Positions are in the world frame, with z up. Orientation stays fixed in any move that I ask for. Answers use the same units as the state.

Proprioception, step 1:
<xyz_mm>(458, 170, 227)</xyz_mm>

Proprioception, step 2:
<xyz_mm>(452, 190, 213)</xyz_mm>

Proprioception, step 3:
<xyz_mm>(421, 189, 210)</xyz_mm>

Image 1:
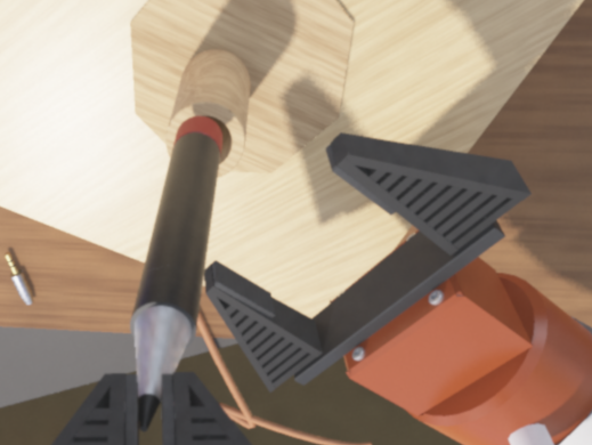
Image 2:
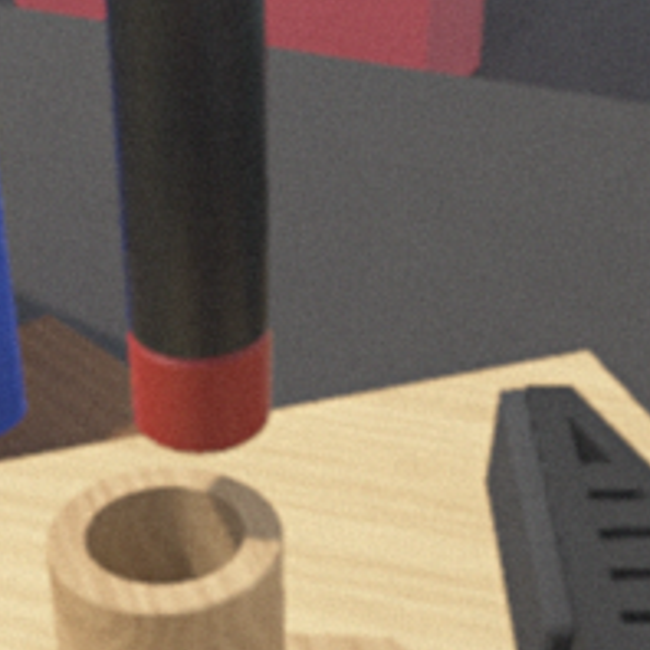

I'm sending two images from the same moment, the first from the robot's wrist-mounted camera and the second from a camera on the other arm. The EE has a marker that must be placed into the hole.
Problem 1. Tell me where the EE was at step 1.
(458, 170, 227)
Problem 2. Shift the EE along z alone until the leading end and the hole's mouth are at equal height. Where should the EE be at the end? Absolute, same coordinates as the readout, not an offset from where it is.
(421, 189, 198)
